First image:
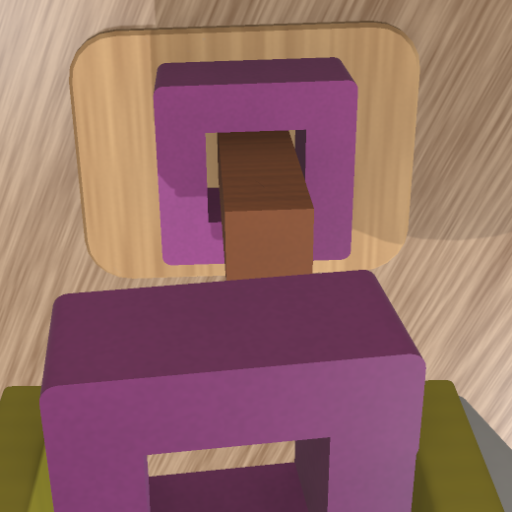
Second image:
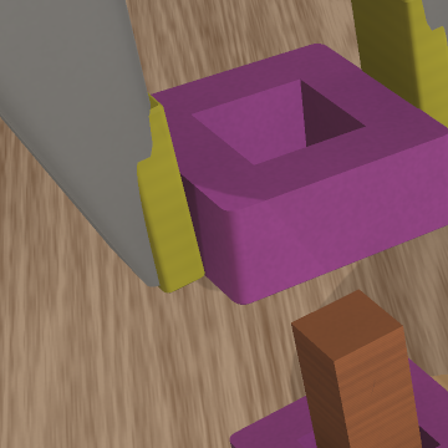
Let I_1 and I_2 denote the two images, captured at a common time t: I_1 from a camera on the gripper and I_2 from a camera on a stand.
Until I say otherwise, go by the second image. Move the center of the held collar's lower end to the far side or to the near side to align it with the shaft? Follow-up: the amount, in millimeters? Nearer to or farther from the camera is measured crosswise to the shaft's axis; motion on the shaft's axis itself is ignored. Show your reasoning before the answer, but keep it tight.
The second image: leading end at (287, 210), shaft at (346, 324)
The first image: leading end at (220, 410), shaft at (269, 249)
Let g be the gap along the axis, d the offset away from the second image's camera, and s the offset to the right in the second image
s ≈ -5.4 mm
In the second image it looks 17.3 mm out along the axis: 0.79 g + 0.61 d + 0.01 s = 17.3
In the first image it looks 16.7 mm out along the axis: 0.51 g - 0.71 d + 0.49 s = 16.7
Solving: g = 27.7 mm, d = -7.4 mm
So: 7.4 mm to the far side
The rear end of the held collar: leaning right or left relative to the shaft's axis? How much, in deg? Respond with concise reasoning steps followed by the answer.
Leading end at (287, 210)
10 mm back along its center line: (281, 148)
If it were straight, that would be at (275, 151)
The difference has a component of 5.9 px right
At about 7.38 px/mm, that's 5.9 / 7.38 = 0.8 mm
Its rear end leans asin(0.8 / 10) = 5° that way, so its leading end points left
So: 5 deg right
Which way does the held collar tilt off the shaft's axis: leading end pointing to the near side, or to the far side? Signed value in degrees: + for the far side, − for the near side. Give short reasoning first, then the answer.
Leading end at (287, 210)
10 mm back along its center line: (281, 148)
If it were straight, that would be at (275, 151)
The difference has a component of 1.4 px to the far side
At about 3.84 px/mm, that's 1.4 / 3.84 = 0.4 mm
Its rear end leans asin(0.4 / 10) = 2° that way, so its leading end points to the near side
So: -2
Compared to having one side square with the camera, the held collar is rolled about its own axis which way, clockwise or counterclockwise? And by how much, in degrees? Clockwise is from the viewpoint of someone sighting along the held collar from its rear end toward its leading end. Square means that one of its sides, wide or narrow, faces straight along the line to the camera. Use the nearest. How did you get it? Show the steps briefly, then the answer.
Across its leading end, its midline runs from (177, 251) to (389, 173)
Square to the camera, that would run from (162, 221) to (408, 199)
So it's rolled about 28° counterclockwise
So: 28 deg counterclockwise
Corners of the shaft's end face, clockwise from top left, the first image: (224, 211), (314, 208), (312, 285), (226, 288)
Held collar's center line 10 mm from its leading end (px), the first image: (232, 479)
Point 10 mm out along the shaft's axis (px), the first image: (276, 287)
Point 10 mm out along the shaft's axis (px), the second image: (337, 273)
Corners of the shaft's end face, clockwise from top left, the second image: (290, 322), (358, 289), (403, 325), (333, 361)
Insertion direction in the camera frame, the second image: [0.05, 0.79, 0.62]
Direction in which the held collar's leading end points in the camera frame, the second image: [-0.02, 0.82, 0.57]
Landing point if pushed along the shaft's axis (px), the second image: (317, 360)
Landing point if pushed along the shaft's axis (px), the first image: (214, 277)
